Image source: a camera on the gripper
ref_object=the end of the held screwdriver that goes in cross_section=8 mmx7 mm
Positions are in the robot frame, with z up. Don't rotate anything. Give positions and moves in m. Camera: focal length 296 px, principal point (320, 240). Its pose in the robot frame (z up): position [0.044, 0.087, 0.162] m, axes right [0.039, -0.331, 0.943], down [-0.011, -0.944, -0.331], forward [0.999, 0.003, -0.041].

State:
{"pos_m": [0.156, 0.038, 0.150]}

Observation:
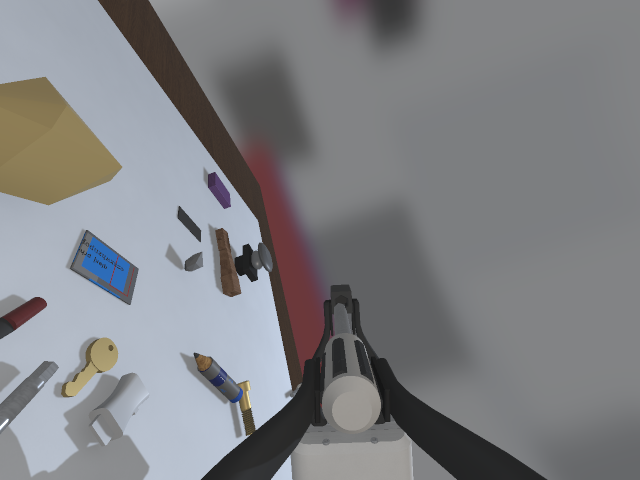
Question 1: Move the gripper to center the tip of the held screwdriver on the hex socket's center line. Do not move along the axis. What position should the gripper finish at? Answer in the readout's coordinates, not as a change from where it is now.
[0.156, 0.040, 0.152]
